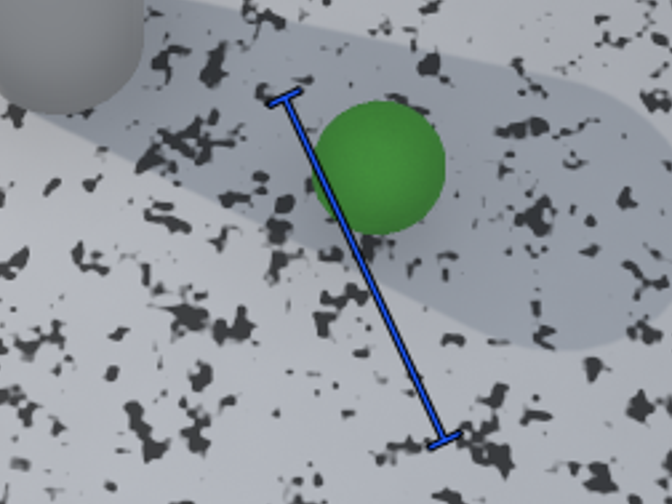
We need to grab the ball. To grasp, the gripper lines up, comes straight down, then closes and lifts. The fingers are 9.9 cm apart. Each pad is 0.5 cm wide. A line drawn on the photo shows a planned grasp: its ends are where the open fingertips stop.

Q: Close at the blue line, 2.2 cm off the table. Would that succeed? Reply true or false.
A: false
